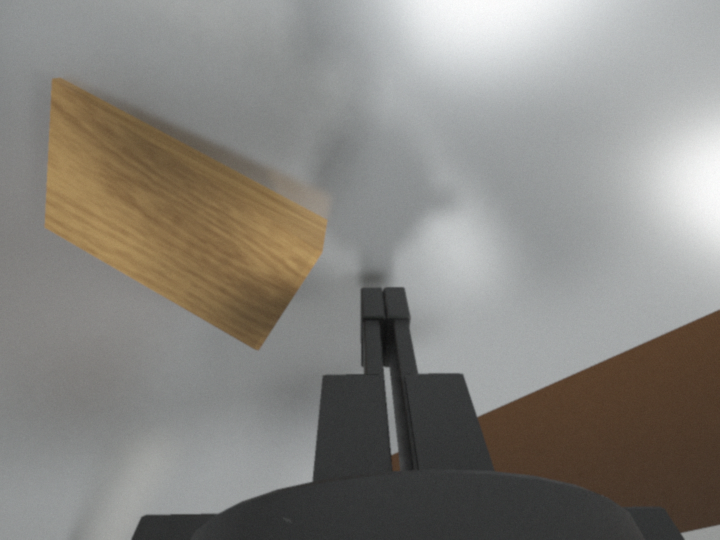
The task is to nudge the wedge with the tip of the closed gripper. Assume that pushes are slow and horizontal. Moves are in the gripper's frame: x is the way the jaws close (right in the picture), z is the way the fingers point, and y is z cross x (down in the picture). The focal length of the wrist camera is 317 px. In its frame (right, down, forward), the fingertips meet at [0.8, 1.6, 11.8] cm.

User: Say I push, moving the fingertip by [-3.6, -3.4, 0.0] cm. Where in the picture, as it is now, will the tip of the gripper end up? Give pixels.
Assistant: [269, 232]

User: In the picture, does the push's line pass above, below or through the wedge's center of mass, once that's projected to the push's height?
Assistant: Above it

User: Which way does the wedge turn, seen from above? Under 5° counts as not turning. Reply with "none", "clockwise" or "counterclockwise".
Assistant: counterclockwise
